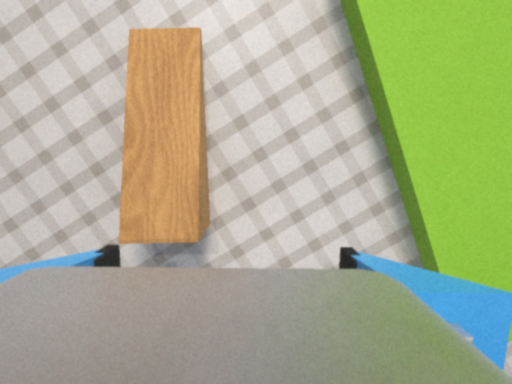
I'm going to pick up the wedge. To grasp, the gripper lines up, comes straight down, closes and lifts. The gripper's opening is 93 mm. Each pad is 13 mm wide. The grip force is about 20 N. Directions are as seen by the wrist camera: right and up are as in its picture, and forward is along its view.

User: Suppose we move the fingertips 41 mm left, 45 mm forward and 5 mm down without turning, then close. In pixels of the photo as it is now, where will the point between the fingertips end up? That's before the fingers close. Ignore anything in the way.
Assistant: (167, 250)

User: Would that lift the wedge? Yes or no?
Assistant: No
